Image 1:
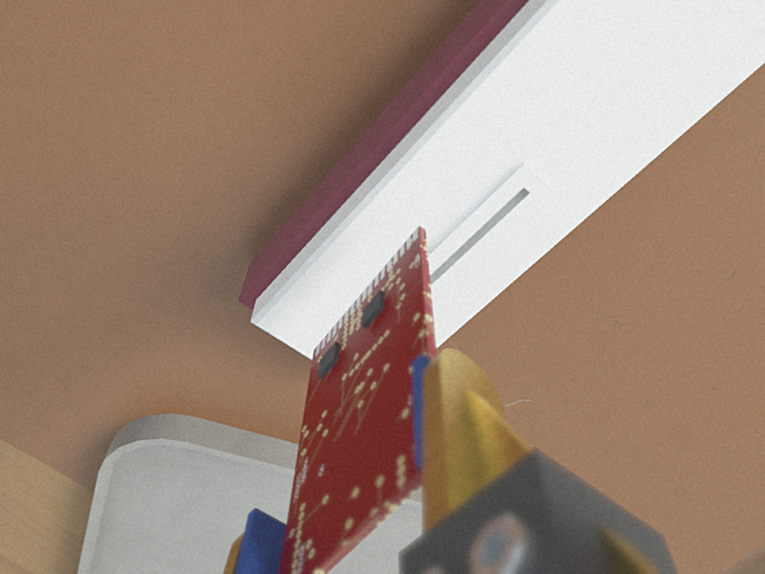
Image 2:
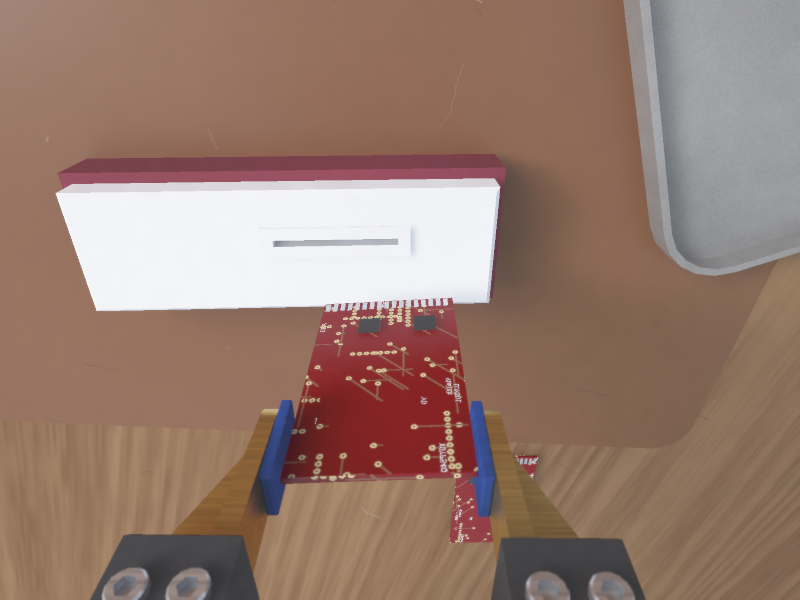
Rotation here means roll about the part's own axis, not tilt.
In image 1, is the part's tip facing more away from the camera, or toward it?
Away

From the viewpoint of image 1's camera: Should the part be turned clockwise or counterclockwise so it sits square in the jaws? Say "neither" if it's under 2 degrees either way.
Clockwise

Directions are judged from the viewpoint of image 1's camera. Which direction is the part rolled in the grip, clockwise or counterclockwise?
Counterclockwise
